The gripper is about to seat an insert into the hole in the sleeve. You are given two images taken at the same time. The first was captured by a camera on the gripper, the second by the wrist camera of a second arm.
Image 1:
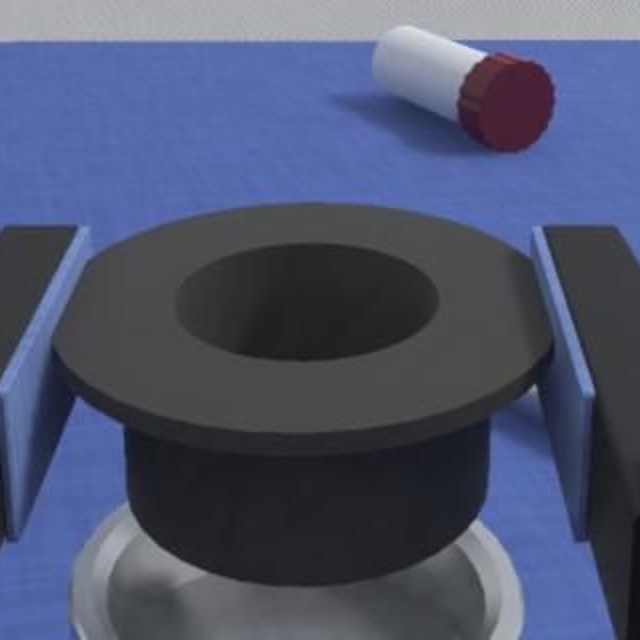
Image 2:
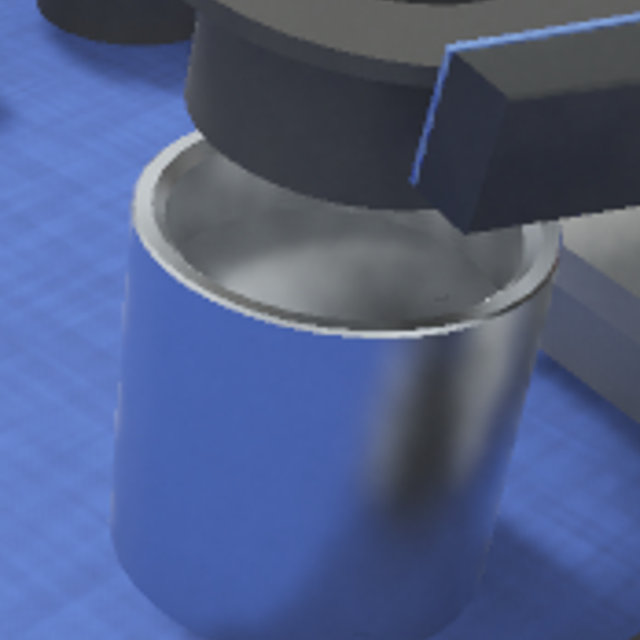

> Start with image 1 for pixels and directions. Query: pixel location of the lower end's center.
[308, 470]

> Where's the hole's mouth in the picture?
[298, 573]

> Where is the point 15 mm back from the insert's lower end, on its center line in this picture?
[306, 328]

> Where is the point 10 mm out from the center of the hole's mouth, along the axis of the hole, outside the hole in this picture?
[304, 480]

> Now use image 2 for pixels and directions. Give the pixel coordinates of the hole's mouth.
[344, 210]

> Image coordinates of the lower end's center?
[356, 113]

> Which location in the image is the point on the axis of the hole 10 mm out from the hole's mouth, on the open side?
[358, 123]

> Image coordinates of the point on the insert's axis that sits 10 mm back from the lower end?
[378, 21]

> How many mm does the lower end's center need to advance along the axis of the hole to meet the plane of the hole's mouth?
11.0 mm

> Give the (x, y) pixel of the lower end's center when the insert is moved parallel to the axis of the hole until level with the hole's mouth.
[341, 209]

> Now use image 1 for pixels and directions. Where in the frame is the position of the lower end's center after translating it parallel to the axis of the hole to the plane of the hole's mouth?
[302, 572]

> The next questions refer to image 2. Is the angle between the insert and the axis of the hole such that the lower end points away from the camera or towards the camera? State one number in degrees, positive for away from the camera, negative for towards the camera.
1

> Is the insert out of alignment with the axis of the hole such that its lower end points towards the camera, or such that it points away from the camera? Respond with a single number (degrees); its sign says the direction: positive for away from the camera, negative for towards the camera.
1

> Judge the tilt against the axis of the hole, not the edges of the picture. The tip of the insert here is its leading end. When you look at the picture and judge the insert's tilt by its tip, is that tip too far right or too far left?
The tip is too far left.

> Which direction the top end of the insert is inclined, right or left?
It is inclined to the right.
